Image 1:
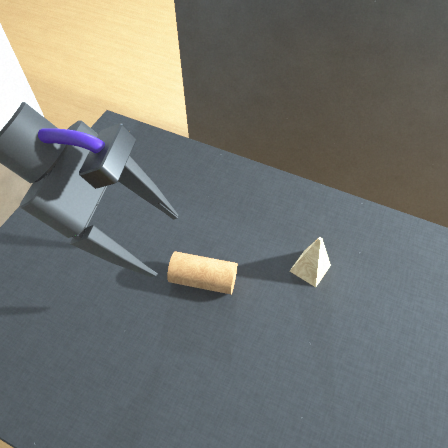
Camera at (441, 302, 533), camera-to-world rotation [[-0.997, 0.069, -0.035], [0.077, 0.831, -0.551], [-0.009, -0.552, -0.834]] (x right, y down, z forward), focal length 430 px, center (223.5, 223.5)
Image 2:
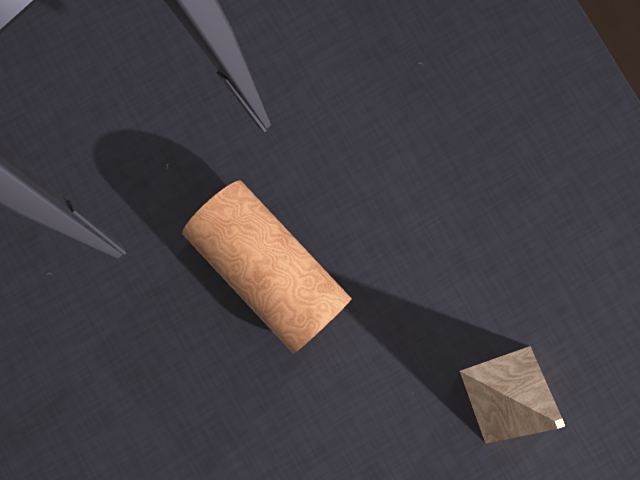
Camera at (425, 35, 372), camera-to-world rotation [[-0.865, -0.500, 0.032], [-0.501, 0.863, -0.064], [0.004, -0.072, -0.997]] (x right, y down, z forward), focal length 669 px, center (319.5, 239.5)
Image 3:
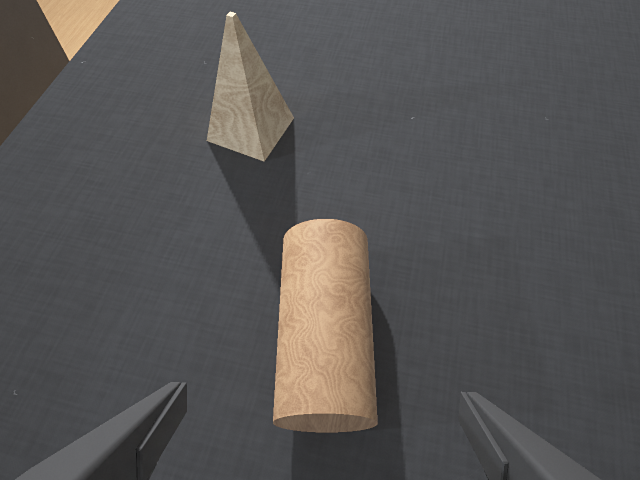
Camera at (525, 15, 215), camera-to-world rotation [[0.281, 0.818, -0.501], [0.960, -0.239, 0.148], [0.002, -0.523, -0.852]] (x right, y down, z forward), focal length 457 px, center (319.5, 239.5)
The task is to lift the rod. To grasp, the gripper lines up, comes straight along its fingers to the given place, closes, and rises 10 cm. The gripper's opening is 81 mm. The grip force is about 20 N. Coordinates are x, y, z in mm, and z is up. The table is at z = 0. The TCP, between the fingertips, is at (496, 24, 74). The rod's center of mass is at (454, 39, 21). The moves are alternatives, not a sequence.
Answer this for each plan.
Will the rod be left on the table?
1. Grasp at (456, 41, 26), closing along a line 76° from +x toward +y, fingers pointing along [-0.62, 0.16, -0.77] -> No.
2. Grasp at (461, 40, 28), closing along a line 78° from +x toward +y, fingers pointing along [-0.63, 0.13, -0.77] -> No.
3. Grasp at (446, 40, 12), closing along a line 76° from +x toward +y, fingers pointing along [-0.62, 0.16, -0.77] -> No.
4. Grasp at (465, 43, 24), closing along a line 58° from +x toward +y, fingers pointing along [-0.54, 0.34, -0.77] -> No.
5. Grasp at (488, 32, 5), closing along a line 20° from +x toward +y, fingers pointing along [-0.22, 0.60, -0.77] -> Yes.
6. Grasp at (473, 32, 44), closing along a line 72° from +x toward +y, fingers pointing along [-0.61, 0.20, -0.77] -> Yes.
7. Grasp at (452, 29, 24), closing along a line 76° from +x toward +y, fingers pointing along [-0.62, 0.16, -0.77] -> No.
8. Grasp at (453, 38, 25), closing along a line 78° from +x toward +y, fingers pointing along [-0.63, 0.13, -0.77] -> No.
